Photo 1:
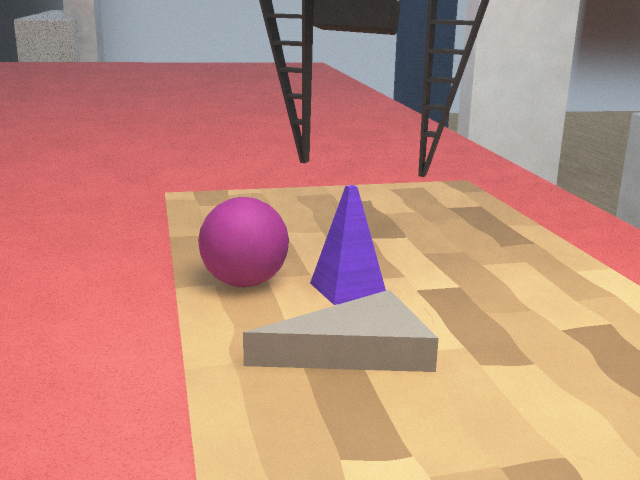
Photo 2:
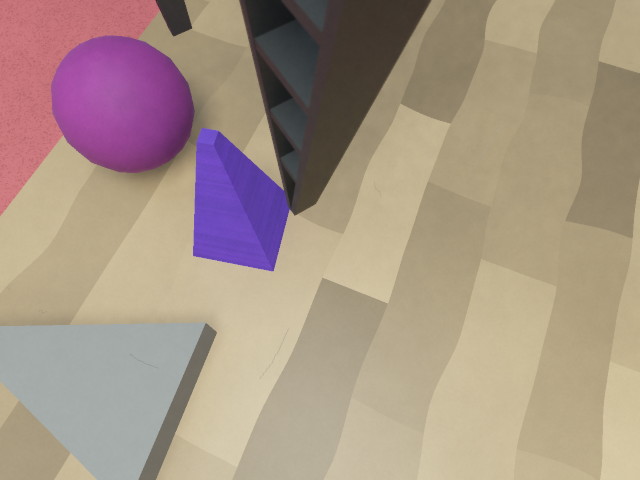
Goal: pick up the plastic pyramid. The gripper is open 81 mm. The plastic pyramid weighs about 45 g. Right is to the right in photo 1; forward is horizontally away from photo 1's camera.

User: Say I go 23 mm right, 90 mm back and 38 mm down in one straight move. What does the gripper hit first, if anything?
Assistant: Nothing
